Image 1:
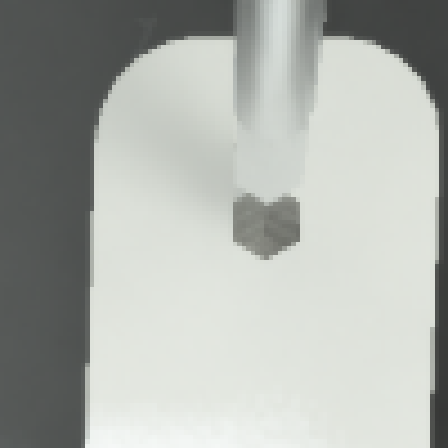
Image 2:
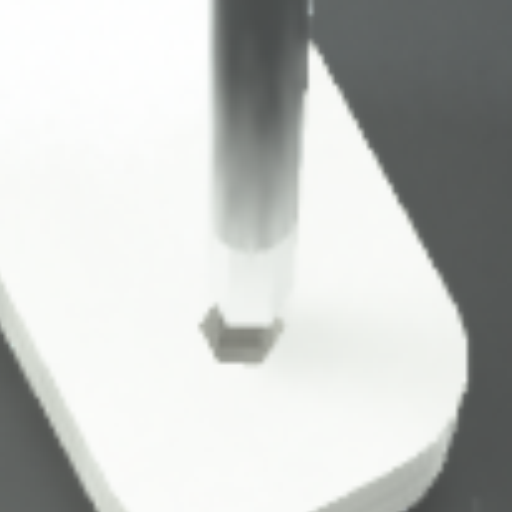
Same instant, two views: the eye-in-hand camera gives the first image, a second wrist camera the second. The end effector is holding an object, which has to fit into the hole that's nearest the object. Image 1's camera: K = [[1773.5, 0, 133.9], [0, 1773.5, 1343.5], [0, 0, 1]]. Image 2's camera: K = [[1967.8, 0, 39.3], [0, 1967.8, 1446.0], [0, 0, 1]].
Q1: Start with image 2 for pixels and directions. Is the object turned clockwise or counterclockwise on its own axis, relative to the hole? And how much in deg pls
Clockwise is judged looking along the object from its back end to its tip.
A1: 0 deg

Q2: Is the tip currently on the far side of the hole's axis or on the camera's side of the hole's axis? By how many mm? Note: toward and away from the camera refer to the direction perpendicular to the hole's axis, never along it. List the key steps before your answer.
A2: Image 2: tip at (250, 291), hole at (241, 327)
Image 1: tip at (269, 166), hole at (266, 221)
Let g be the gap along the axis, d the offset away from image 2's camera, and s the offset to the right in image 2
s ≈ 0.6 mm
In image 2 it looks 2.6 mm out along the axis: 0.52 g + 0.85 d = 2.6
In image 1 it looks 4.2 mm out along the axis: 0.51 g - 0.75 d + 0.42 s = 4.2
Solving: g = 6.4 mm, d = -0.9 mm
Answer: 0.9 mm to the camera's side
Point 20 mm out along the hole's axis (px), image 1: (274, 77)
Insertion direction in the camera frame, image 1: [0.04, -0.03, 1.00]
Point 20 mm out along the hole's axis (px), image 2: (251, 169)
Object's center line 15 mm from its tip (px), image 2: (254, 162)
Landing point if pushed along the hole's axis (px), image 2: (247, 337)
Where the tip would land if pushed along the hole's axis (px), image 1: (266, 209)
